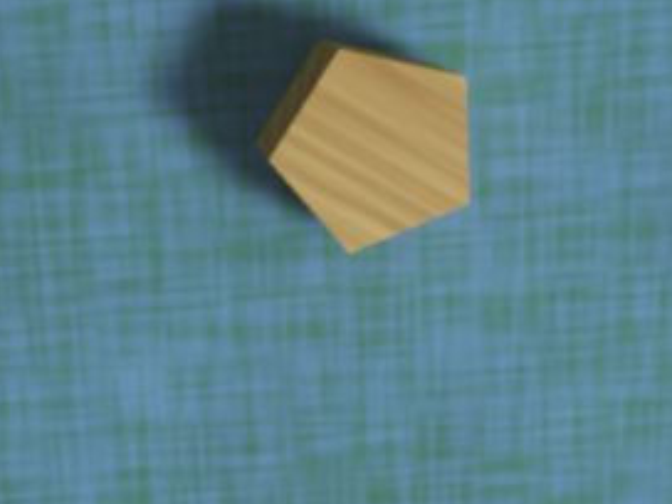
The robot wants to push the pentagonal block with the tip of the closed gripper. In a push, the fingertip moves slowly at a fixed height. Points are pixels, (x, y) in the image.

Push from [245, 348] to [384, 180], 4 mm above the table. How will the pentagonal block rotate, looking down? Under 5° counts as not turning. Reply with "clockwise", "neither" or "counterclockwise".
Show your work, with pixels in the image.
In the image, it goes mostly up.
The center of mass is at [367, 141]. Projected to the push's height, it's at [361, 136].
The push's line passes right of the center of mass.
Pushing up, right of the center of mass, turns it counterclockwise.
Answer: counterclockwise
